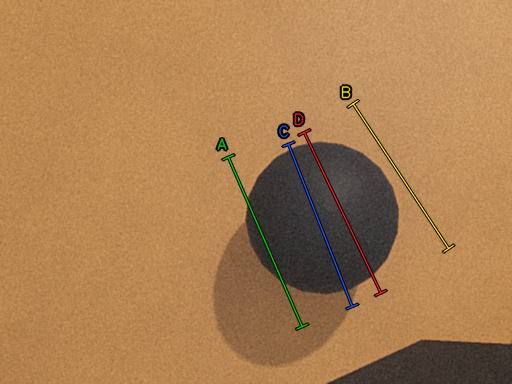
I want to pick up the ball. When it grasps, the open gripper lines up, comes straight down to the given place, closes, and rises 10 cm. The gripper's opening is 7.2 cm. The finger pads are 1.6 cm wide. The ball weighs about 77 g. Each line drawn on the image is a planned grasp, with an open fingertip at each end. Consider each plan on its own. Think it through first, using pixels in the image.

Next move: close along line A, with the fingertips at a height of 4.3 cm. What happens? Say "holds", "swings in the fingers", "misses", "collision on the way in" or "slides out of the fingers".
Open fingertips: (228, 157) and (302, 326)
Way in: clear.
The fingers overlap it by 1.3 cm from their tips.
They meet a corner or a slope.
That's too steep for friction to hold.
Answer: slides out of the fingers

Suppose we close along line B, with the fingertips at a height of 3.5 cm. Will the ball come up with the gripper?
Open fingertips: (353, 103) and (448, 248)
Way in: clear.
The fingers overlap it by 0.7 cm from their tips.
They only catch its edge, so the first finger pushes it aside.
Answer: No.
